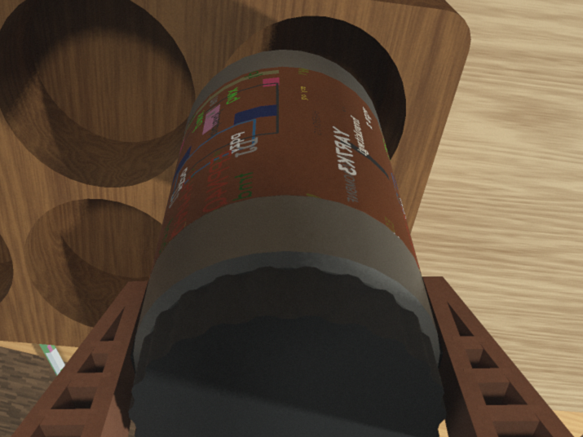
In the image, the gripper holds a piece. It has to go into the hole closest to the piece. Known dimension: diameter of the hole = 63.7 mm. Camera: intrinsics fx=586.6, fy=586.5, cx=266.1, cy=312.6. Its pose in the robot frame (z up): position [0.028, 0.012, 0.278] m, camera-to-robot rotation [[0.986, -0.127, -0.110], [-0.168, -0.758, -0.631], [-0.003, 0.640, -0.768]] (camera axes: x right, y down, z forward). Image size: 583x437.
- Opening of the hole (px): (307,121)
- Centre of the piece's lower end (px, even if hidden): (282,146)
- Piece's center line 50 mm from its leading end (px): (283,239)
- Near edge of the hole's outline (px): (300,16)
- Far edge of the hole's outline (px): (313,207)
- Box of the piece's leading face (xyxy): [192, 54, 372, 221]
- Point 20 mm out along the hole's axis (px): (311,147)
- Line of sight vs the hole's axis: 22.0°
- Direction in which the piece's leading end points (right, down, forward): [0.01, -0.69, 0.72]
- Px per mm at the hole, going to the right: 3.1
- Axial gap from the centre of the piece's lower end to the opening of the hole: 7 mm
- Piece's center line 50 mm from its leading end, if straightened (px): (285,228)
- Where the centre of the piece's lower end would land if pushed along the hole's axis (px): (282,138)
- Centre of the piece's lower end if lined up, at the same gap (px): (308,130)
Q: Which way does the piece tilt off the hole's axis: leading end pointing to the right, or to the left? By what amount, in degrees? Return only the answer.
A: Right, 1.0°
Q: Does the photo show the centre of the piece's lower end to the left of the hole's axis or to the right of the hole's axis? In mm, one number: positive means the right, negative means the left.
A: -9
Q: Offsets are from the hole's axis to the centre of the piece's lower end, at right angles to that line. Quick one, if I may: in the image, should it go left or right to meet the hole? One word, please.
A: right
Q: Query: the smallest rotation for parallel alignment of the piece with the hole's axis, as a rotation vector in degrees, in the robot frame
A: [-4, 1, 0]
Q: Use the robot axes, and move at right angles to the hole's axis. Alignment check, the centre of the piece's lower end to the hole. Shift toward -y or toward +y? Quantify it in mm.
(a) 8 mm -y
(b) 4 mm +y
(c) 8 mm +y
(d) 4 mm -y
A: b
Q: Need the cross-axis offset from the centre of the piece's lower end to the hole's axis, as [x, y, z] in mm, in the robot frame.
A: [9.2, 4.1, 0.0]
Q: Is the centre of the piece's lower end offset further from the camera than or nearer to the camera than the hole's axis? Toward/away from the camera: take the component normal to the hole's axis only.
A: Further
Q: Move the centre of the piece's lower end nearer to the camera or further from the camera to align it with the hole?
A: Nearer
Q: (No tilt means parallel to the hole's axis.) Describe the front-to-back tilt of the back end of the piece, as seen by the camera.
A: Leaning away from the camera
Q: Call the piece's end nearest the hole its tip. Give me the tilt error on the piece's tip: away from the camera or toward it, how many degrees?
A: Toward the camera, 4.0°
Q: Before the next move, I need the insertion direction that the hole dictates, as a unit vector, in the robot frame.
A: [0.00, 0.00, -1.00]
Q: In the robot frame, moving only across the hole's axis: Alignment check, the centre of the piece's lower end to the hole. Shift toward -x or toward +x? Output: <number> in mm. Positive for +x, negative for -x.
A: 9
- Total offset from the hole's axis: 10 mm
